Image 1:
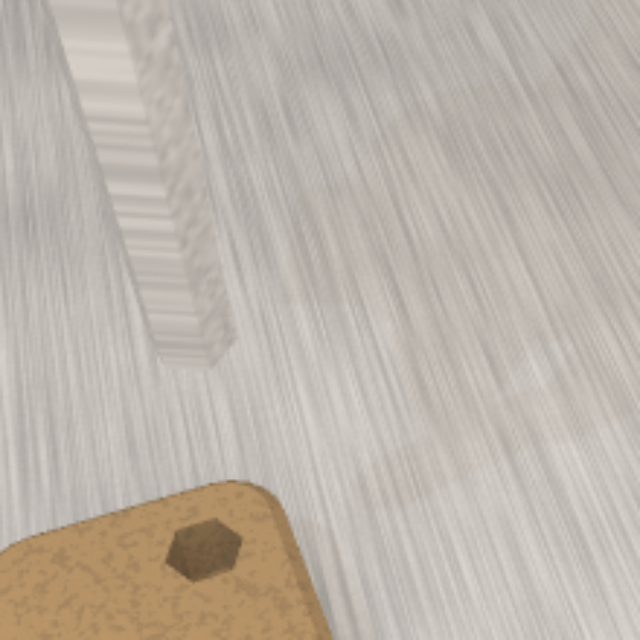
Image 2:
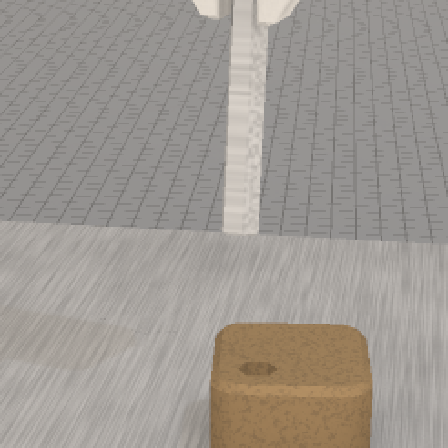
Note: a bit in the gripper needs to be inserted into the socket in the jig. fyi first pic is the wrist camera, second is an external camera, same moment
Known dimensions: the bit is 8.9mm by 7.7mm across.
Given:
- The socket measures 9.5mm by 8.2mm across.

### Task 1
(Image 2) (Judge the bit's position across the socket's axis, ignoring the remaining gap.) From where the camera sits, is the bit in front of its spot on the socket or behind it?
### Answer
in front
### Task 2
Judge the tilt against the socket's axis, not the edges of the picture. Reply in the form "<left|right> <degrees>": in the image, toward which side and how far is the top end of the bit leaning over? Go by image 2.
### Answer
right 2
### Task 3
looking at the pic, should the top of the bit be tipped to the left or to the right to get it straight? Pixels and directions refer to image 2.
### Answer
left
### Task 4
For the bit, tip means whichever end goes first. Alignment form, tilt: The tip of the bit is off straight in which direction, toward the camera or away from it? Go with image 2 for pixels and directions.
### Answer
The tip is off straight by 12° toward the camera.
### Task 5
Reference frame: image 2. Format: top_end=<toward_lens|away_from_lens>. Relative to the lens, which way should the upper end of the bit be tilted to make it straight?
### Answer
top_end=toward_lens
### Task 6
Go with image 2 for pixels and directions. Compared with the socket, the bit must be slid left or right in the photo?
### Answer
Right
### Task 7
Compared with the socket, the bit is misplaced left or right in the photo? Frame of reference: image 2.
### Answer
Left
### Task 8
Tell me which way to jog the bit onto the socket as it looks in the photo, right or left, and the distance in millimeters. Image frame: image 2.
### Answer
Right, 4.6 millimeters
